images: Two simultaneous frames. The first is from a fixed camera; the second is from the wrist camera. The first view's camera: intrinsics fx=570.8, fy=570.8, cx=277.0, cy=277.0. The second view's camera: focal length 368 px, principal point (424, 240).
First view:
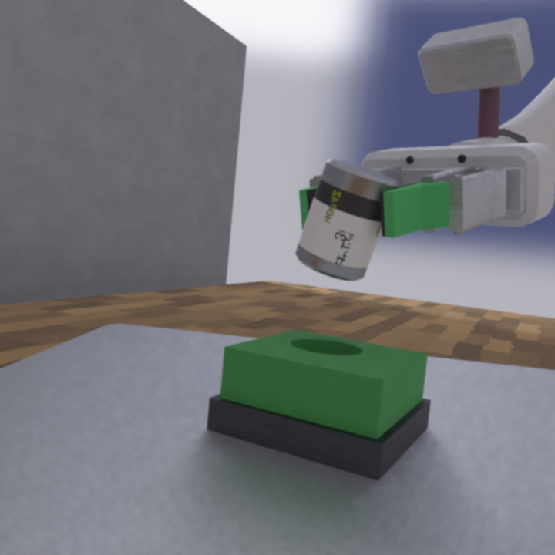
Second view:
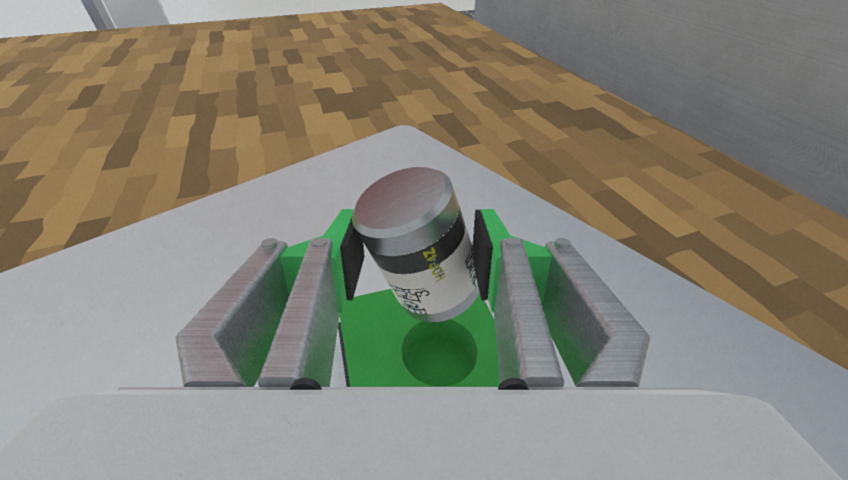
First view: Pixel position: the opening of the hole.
(326, 346)

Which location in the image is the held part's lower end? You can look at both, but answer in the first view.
(328, 267)

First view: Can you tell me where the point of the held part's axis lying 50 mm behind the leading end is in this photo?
(362, 174)

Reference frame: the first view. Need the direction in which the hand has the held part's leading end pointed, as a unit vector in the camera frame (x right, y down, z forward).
[-0.30, 0.91, 0.29]

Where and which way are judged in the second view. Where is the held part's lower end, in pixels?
(440, 288)

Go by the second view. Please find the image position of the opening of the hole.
(439, 349)

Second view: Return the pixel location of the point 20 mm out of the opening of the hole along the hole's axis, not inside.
(440, 327)

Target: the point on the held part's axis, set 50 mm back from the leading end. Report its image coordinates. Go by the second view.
(401, 200)

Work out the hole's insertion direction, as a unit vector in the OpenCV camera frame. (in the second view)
[0.00, 0.73, 0.68]

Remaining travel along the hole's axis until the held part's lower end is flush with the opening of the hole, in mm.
42 mm

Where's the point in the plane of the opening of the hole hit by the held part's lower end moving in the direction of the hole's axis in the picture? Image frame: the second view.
(438, 340)

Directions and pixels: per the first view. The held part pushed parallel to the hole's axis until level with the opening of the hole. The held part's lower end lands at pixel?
(320, 347)

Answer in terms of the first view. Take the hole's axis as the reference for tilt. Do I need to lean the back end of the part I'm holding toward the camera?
No.

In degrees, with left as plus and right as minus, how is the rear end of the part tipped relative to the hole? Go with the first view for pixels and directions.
-13.7°

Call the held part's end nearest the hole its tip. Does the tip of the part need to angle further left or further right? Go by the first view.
Further right

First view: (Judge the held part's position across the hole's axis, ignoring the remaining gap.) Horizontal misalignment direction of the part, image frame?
left

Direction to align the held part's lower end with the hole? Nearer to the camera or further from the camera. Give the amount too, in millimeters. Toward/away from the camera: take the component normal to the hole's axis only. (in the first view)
further, 5 mm

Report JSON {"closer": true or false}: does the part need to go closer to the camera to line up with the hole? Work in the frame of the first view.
{"closer": false}
